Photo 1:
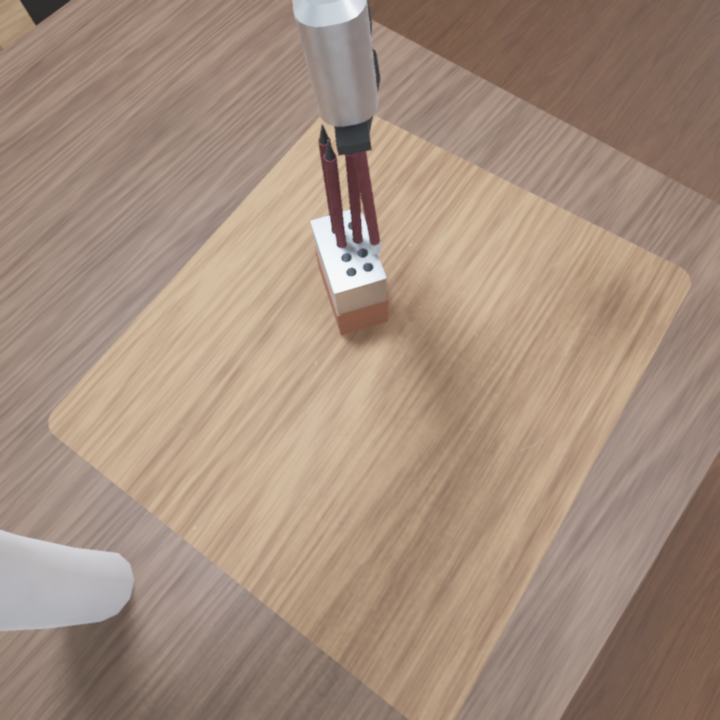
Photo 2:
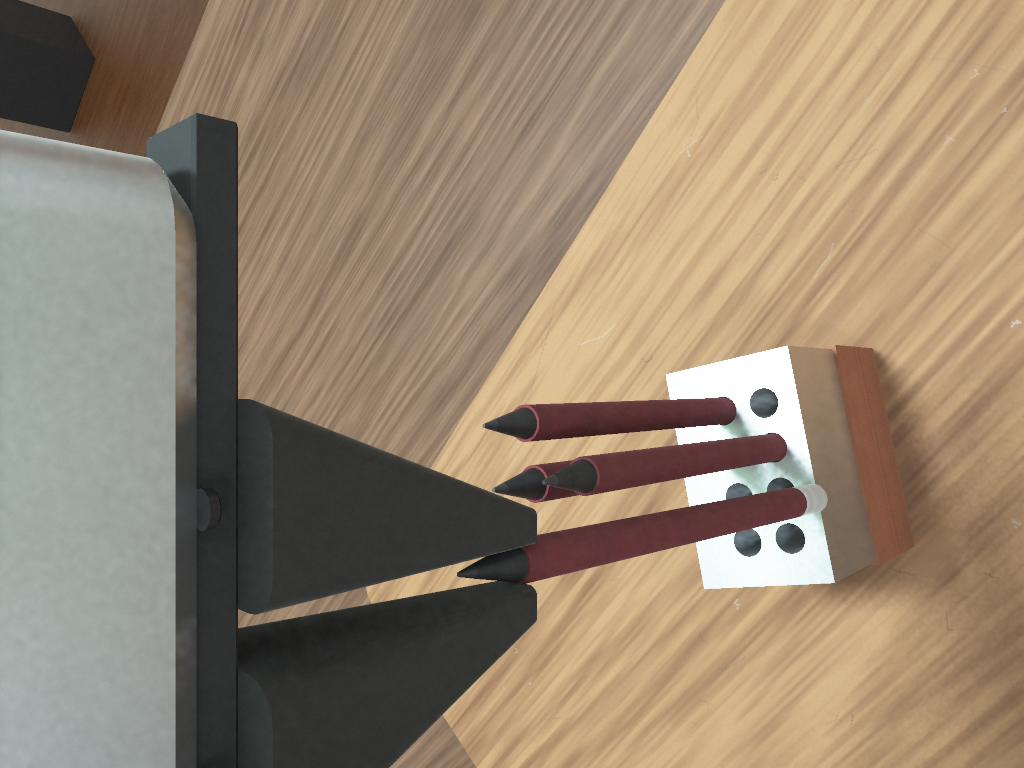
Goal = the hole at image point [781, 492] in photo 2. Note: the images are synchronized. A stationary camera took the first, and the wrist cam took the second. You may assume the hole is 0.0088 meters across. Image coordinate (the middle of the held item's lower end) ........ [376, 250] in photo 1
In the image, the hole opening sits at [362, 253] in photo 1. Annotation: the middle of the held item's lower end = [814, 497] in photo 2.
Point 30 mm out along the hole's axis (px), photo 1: [361, 229]
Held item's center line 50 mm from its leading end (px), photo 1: [369, 210]
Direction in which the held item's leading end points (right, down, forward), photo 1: [0.12, 0.36, 0.93]
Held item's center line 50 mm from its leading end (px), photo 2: [719, 518]
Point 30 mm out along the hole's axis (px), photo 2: [735, 504]
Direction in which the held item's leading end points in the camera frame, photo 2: [0.71, 0.00, 0.71]
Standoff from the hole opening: 2 mm
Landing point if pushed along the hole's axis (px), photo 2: [817, 497]
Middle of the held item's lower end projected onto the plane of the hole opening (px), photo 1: [376, 251]
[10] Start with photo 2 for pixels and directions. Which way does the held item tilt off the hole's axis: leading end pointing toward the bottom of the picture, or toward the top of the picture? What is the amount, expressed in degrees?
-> Down, 1.8°
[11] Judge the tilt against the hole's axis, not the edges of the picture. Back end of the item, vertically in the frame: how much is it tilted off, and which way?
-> 1.8°, up
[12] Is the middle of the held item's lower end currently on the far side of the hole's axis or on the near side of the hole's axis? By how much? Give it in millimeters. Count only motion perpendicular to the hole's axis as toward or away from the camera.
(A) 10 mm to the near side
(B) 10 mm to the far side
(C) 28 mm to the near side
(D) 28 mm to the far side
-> A
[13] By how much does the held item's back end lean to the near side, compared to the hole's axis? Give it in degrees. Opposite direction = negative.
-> -4.4
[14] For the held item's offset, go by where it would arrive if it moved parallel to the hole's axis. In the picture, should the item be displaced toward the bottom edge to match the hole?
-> No
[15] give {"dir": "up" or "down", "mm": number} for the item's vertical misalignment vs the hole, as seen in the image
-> {"dir": "down", "mm": 4}
